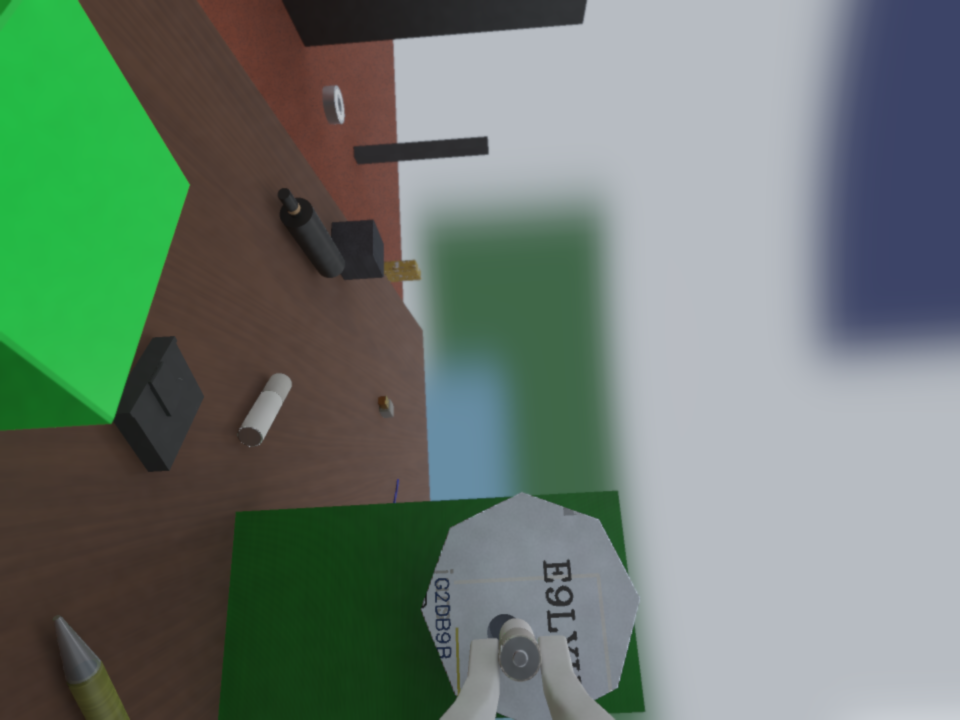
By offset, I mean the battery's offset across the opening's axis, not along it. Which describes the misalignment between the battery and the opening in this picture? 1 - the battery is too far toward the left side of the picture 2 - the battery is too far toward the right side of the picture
2

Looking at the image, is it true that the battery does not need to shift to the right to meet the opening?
Yes

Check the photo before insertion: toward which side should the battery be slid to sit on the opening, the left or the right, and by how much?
The left, 3.8 mm
